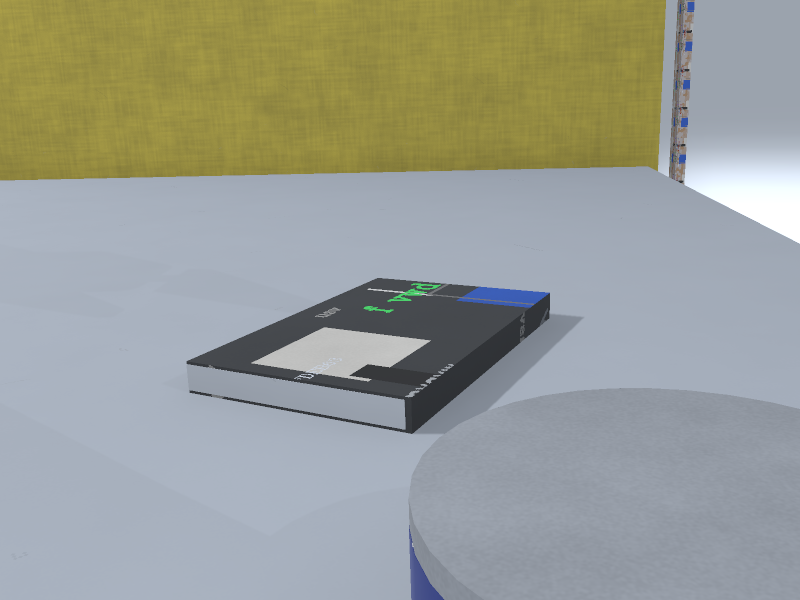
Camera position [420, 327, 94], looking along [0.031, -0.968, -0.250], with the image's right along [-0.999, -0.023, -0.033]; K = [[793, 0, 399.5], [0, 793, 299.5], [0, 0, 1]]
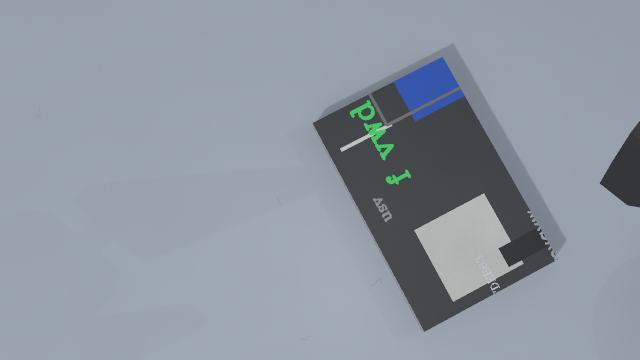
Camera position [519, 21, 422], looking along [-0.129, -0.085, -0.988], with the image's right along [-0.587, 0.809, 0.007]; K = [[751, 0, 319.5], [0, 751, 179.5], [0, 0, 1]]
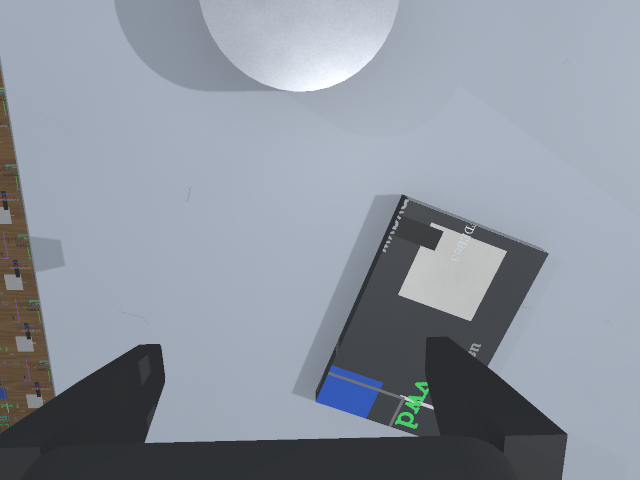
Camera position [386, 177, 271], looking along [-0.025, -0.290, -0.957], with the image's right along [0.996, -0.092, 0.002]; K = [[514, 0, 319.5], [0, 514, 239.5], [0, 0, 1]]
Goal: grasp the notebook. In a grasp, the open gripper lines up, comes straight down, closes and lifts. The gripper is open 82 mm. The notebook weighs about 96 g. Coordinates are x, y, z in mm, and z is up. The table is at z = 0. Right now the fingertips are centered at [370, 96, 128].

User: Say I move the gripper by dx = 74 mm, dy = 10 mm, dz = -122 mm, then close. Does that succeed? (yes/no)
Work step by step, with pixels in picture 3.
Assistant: Open fingertips: [363, 214] and [518, 210]
Their height above the table: 6 mm
Way in: clear.
The fingers overlap it by 5 mm from their tips.
They meet a corner or a slope.
That's too steep for friction to hold.
Answer: no

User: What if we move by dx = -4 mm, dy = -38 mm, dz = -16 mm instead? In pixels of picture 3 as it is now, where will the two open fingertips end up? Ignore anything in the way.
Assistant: [183, 432] and [408, 426]

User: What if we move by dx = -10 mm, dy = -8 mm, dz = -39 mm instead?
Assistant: [171, 330] and [381, 324]
